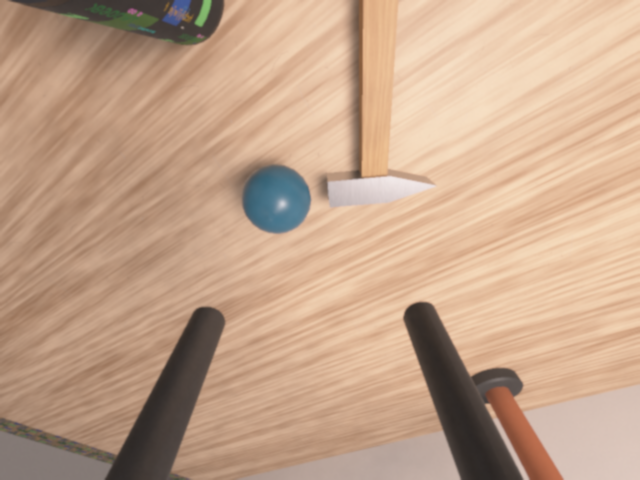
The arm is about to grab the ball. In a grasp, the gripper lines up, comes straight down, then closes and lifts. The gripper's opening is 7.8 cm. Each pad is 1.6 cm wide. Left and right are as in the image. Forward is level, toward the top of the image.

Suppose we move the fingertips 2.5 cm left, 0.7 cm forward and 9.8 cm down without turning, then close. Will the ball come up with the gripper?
No.
